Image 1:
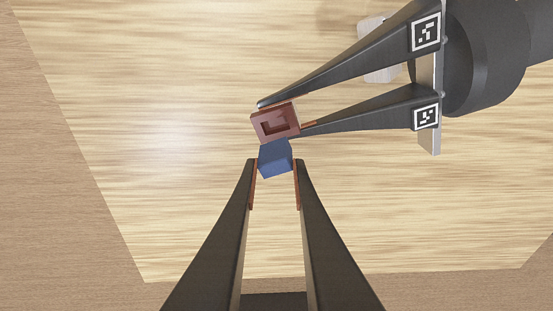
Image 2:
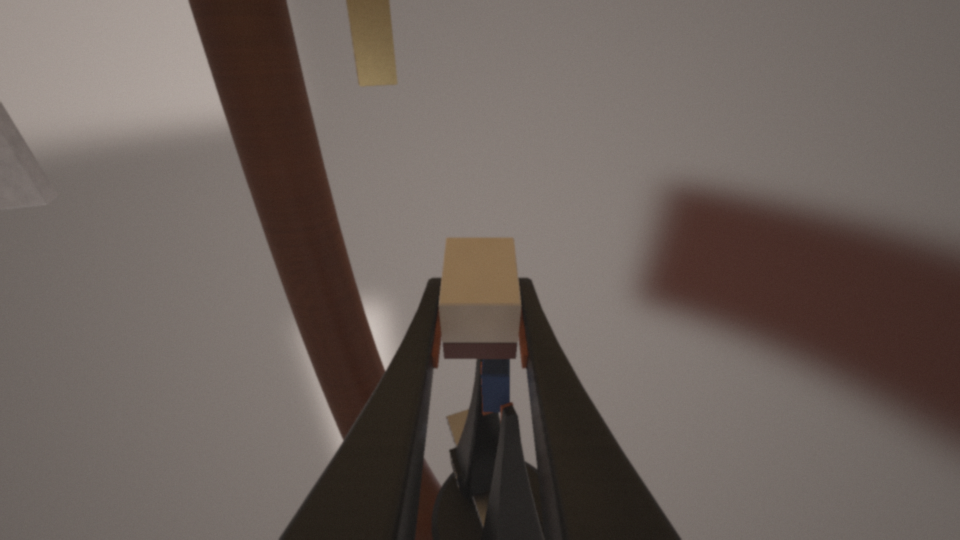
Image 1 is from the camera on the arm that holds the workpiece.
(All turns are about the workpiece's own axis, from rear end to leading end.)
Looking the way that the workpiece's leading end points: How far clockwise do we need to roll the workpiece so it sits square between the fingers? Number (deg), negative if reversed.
24
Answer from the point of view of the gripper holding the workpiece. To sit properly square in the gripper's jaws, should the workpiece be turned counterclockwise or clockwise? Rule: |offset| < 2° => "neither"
Clockwise
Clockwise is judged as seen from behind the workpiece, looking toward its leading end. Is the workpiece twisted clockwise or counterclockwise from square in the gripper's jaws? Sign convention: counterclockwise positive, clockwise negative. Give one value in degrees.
24
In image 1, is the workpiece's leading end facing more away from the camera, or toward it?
Away
